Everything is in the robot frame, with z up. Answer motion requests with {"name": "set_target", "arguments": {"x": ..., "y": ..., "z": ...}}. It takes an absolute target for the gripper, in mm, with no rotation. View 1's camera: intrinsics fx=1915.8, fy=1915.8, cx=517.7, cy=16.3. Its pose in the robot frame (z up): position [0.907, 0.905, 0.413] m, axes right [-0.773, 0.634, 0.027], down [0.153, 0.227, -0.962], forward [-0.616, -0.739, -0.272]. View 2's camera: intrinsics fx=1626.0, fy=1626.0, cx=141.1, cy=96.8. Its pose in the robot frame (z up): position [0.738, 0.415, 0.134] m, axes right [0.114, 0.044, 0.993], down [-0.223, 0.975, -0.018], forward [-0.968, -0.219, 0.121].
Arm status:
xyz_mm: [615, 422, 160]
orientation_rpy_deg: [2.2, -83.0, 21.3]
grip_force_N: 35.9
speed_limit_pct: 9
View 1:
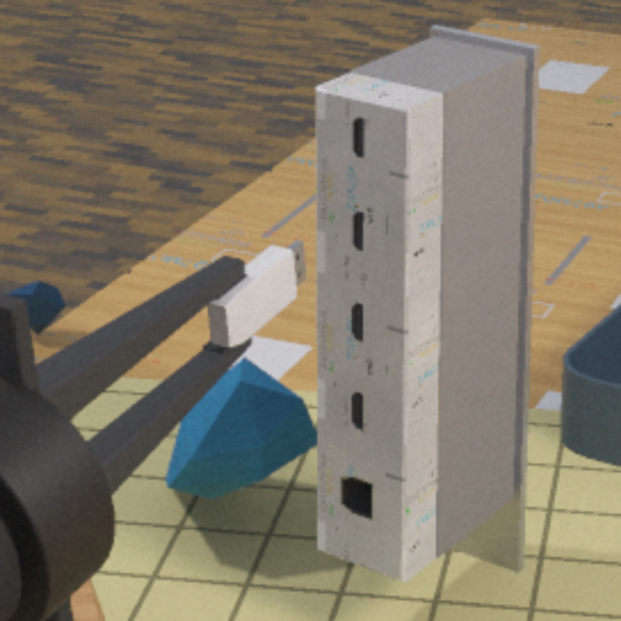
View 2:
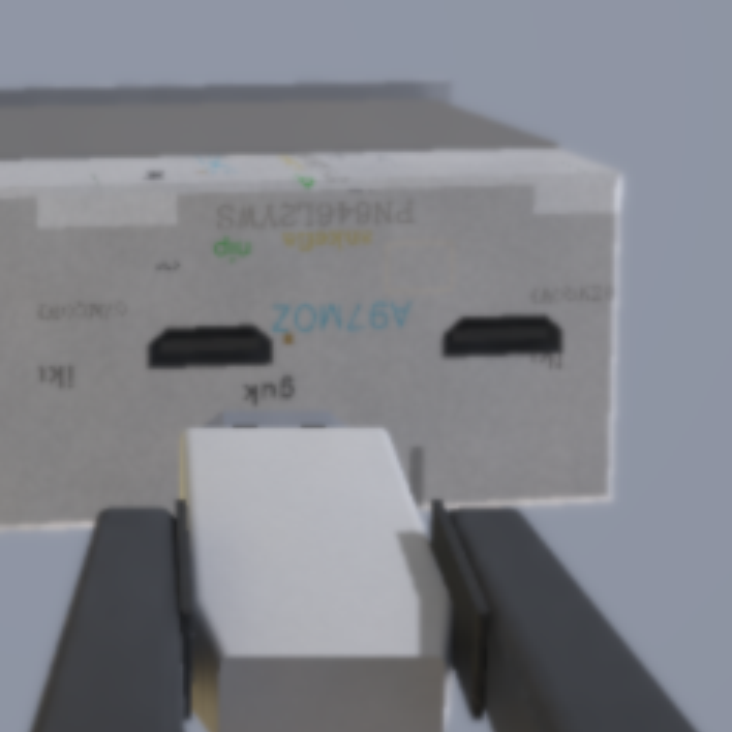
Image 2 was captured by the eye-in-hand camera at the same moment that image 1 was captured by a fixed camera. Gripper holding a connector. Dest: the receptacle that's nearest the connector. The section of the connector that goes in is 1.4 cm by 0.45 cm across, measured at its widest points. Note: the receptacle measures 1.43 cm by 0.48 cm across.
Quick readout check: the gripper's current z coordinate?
160 mm

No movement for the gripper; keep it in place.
{"name": "set_target", "arguments": {"x": 615, "y": 422, "z": 160}}

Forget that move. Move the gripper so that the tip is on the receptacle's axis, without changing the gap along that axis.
{"name": "set_target", "arguments": {"x": 615, "y": 422, "z": 159}}
